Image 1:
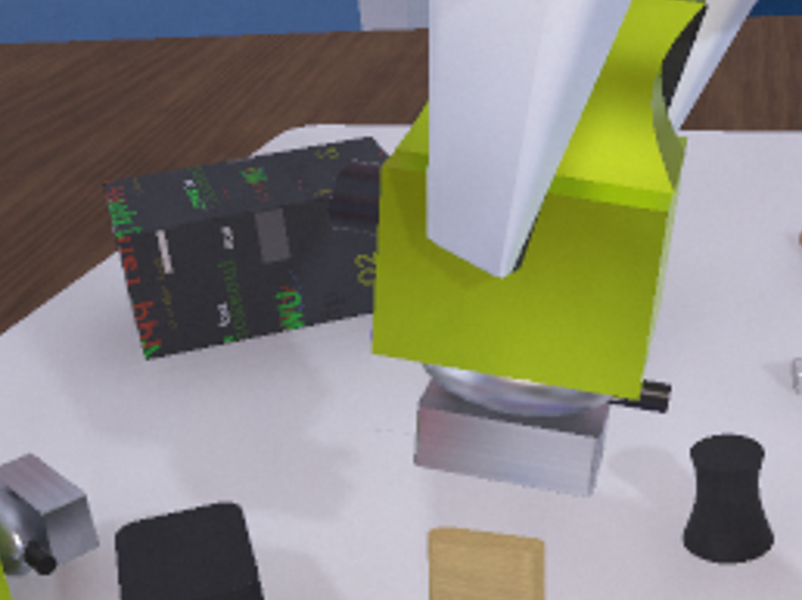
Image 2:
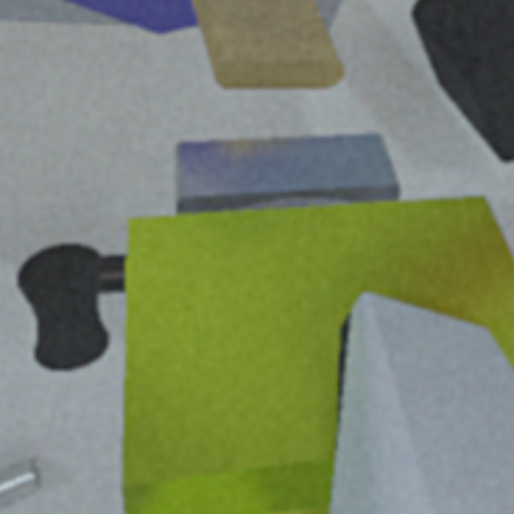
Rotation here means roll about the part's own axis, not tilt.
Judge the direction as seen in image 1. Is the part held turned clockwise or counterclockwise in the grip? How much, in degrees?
counterclockwise, 17 degrees

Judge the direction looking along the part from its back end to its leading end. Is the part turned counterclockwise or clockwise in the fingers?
counterclockwise

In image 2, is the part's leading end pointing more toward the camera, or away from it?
away

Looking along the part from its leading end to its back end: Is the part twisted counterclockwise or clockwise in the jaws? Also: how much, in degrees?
clockwise, 17 degrees
